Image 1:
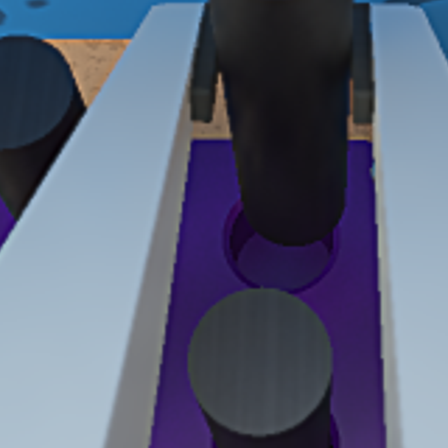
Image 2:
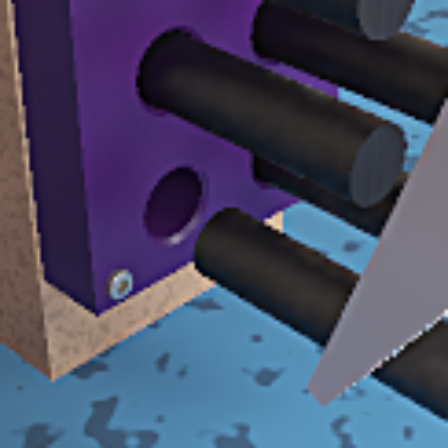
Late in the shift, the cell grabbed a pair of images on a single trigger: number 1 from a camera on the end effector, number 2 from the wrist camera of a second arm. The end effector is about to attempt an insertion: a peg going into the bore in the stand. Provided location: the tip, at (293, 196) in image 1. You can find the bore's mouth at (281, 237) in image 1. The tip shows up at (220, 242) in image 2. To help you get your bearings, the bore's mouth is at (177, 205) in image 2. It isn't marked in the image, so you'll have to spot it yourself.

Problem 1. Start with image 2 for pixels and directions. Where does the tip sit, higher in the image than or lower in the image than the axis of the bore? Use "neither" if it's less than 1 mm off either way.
Lower

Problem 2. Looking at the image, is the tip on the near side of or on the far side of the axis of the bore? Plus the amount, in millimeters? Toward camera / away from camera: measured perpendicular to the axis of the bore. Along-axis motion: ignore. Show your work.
Image 2: tip at (220, 242), bore at (177, 205)
Image 1: tip at (293, 196), bore at (281, 237)
Let g be the gap along the axis, d the offset away from image 2's camera, and s the offset downward in image 2
s ≈ 2.2 mm
In image 2 it looks 10.6 mm out along the axis: 0.78 g + 0.63 d = 10.6
In image 1 it looks 2.2 mm across the axis (right is positive): -0.64 d + 0.77 s = 2.2
Solving: g = 14.2 mm, d = -0.8 mm
So: 0.8 mm to the near side
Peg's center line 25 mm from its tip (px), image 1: (288, 119)
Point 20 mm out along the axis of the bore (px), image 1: (277, 187)
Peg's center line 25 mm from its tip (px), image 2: (319, 298)
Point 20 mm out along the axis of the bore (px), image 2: (249, 245)
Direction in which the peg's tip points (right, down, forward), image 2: [-0.69, -0.41, 0.60]
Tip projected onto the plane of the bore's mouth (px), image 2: (169, 213)
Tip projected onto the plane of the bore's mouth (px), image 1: (295, 231)
